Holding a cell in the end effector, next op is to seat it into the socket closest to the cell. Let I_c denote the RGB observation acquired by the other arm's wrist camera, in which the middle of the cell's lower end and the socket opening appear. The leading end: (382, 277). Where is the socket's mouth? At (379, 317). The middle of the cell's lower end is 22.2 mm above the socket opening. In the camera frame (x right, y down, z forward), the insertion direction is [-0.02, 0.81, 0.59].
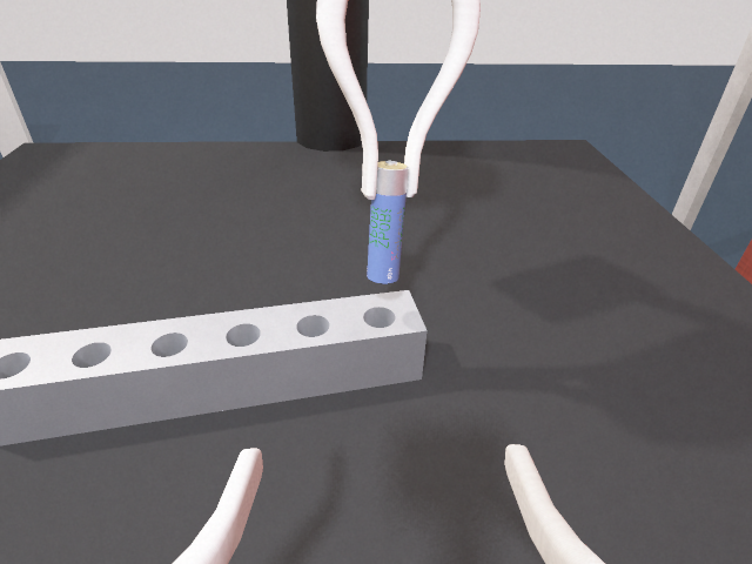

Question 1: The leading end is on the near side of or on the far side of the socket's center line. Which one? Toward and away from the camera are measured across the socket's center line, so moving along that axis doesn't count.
far side
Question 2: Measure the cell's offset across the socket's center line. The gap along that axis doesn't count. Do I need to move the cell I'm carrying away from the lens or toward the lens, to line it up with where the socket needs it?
I need to move it toward the lens.
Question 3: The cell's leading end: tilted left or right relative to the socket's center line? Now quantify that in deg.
2° left
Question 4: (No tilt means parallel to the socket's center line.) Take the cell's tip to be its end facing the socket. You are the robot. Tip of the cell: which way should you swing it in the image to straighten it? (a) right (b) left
a
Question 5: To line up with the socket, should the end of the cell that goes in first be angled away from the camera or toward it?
away
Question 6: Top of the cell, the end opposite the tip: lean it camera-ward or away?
Camera-ward
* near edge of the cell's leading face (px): (382, 284)
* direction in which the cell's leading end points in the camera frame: [-0.06, 0.90, 0.43]
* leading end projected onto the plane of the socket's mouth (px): (381, 315)
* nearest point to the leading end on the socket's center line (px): (380, 279)
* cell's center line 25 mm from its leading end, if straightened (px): (384, 228)
